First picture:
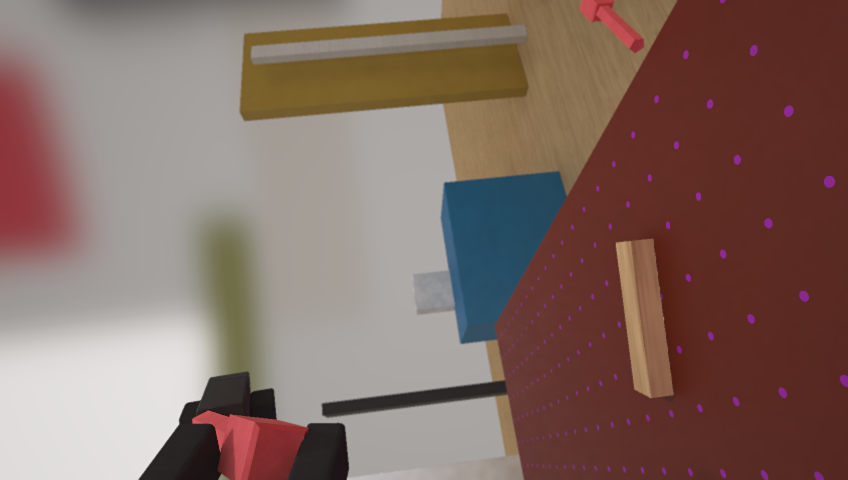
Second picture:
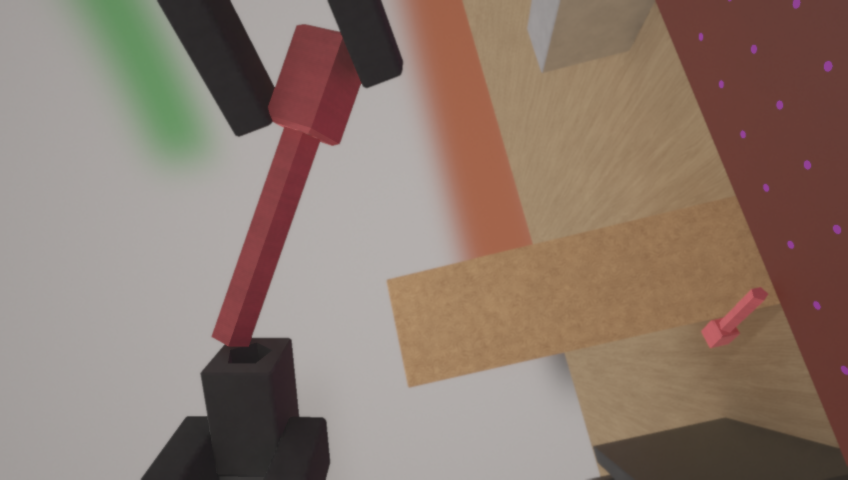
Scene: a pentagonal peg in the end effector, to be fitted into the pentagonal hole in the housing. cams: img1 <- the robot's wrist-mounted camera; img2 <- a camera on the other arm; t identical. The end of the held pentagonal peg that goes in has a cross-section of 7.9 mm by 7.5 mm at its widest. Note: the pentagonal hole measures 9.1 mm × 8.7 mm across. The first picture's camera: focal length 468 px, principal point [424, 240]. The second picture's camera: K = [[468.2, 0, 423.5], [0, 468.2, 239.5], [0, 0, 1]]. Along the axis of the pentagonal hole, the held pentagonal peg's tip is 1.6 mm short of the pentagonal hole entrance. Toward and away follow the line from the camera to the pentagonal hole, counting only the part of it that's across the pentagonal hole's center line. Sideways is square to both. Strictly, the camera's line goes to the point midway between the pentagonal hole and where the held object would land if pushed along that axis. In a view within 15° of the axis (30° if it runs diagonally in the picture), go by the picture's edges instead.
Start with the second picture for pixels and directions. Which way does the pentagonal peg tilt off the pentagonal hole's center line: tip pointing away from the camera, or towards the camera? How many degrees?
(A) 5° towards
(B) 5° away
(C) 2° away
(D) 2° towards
A

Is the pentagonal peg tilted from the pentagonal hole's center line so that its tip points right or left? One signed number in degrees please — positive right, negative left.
-24

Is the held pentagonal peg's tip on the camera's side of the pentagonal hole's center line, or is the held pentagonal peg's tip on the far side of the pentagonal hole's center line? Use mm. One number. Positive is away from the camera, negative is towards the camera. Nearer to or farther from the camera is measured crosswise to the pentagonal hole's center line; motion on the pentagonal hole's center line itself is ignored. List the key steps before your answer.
The second picture: tip at [230, 339], pentagonal hole at [248, 353]
The first picture: tip at [204, 424], pentagonal hole at [222, 428]
Let g be the gap along the axis, d the offset away from the second picture's camera, and s the offset to the right in the second picture
s ≈ -3.1 mm
In the second picture it looks 3.7 mm out along the axis: 0.88 g + 0.47 d + 0.01 s = 3.7
In the first picture it looks -0.6 mm out along the axis: 0.42 g - 0.67 d - 0.62 s = -0.6
Solving: g = 1.7 mm, d = 4.8 mm
Answer: 4.8

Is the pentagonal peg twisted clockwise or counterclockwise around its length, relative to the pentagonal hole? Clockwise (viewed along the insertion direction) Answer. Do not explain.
clockwise
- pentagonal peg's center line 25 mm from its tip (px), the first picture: [224, 432]
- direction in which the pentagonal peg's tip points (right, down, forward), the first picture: [-0.58, 0.22, 0.78]
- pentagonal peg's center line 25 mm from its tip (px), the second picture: [268, 231]
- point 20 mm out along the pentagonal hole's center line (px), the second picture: [237, 264]
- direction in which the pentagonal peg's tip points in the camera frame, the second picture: [-0.34, 0.94, 0.03]
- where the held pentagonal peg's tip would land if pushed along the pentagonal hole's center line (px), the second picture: [231, 346]
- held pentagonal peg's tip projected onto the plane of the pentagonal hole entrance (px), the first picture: [205, 422]
